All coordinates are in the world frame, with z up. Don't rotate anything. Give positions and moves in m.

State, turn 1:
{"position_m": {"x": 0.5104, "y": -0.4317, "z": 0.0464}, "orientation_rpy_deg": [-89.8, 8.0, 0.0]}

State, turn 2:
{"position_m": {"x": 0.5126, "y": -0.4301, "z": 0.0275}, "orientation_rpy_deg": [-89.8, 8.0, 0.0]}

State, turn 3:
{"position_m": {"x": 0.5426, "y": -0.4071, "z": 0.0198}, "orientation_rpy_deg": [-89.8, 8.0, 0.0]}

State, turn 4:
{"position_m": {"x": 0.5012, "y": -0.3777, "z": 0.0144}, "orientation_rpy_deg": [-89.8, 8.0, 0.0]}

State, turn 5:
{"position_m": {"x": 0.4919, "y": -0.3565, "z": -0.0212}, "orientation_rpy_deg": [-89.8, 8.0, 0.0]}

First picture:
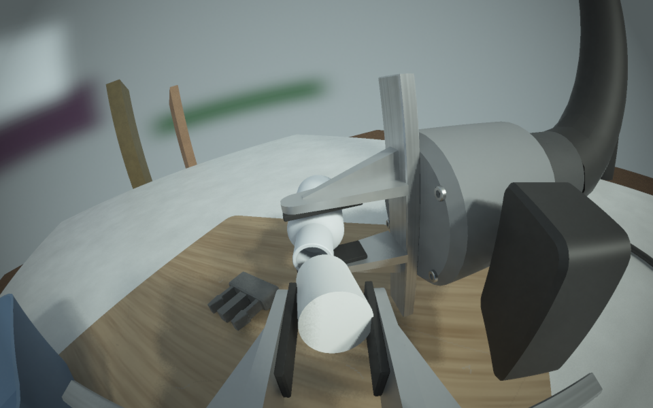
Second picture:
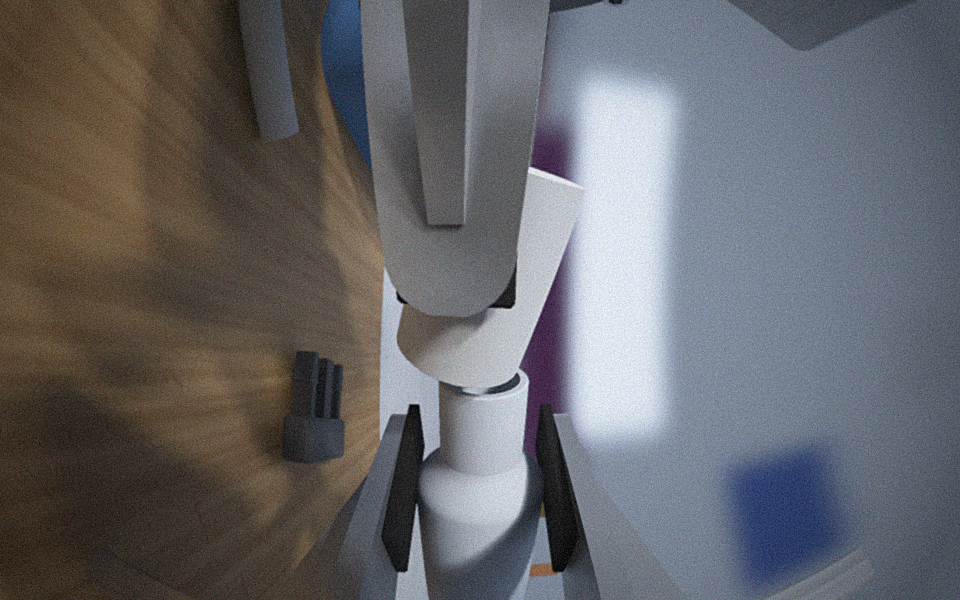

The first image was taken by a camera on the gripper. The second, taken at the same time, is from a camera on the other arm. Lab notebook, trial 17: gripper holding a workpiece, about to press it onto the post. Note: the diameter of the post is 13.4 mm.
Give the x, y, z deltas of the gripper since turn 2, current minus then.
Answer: {"x": -0.0207, "y": 0.0736, "z": -0.0487}
